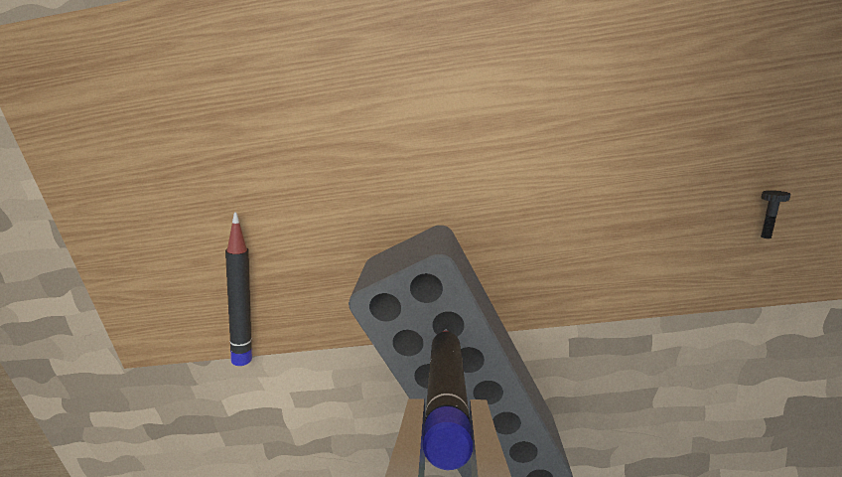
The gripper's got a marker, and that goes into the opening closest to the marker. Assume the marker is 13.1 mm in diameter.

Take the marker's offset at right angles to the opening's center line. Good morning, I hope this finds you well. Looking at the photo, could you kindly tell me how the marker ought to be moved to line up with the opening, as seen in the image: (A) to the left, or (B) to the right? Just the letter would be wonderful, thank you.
B
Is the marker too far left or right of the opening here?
left
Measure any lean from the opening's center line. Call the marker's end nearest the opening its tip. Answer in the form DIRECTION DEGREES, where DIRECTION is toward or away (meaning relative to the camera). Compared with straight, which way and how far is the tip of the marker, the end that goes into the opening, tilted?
away 16
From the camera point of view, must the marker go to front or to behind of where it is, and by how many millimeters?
To front, 1.1 mm
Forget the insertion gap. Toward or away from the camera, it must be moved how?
Toward the camera
